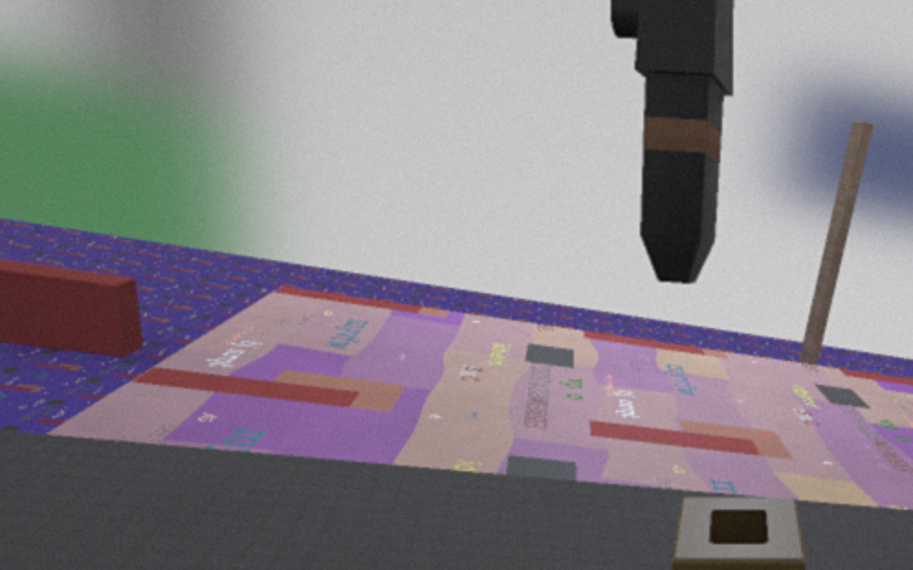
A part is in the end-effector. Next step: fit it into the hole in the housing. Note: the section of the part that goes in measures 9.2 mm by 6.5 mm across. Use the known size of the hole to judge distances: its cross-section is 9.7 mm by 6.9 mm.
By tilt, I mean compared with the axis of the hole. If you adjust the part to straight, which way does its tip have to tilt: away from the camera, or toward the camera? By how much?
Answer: Away from the camera, 6.9 degrees

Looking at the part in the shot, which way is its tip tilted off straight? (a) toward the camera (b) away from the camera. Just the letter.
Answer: a

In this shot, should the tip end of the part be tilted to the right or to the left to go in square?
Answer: It should be tilted to the right.

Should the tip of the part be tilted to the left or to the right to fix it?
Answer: The tip should be tilted to the right.

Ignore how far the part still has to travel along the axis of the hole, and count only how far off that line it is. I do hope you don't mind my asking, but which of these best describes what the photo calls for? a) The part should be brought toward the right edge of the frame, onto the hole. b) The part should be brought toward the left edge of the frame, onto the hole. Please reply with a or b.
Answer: a

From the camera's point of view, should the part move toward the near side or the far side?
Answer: Toward the near side.
